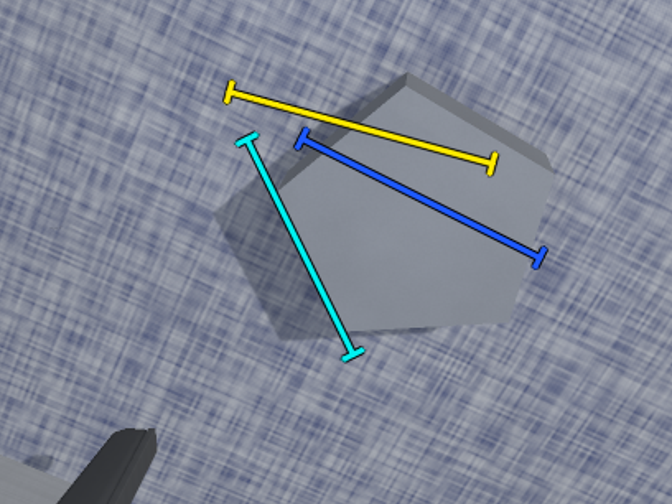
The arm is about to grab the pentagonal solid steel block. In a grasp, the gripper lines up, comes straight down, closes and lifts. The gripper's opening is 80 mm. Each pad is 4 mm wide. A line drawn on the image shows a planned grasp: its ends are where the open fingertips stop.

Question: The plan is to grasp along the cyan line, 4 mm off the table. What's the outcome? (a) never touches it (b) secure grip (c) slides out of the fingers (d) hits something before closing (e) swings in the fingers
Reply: a
